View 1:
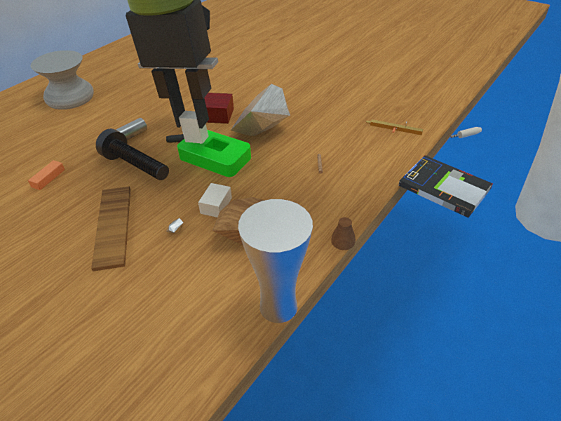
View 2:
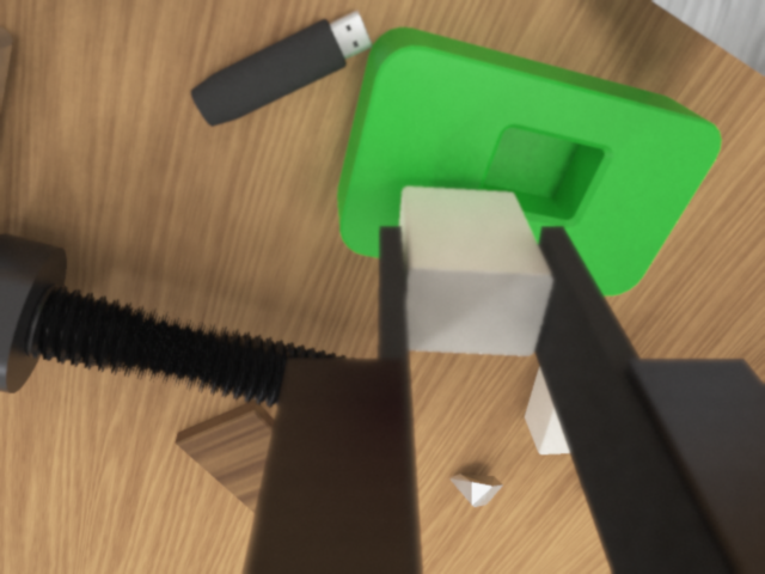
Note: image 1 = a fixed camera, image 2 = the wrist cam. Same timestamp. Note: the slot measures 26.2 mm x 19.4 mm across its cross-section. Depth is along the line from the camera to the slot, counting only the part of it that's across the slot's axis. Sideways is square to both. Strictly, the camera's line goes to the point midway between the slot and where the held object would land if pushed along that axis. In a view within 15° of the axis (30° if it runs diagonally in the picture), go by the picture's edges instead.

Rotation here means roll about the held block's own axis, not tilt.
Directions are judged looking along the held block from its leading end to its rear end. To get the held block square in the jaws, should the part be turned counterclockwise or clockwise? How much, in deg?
clockwise, 3°
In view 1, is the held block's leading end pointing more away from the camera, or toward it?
away
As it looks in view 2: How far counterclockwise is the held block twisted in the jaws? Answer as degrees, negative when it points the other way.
-3
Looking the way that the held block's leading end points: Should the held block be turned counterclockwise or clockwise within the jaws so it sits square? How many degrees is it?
counterclockwise, 3°
